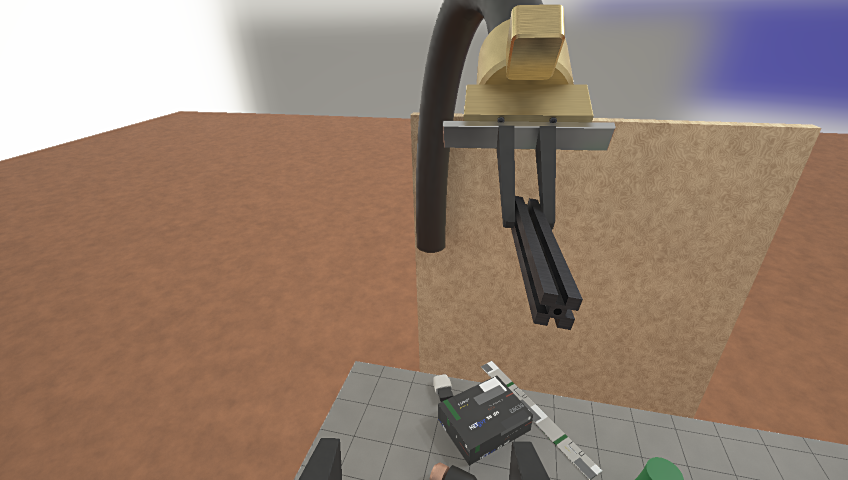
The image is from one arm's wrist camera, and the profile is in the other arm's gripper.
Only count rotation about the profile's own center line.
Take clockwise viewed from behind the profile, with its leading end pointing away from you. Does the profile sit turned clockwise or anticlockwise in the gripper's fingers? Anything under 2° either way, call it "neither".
Anticlockwise
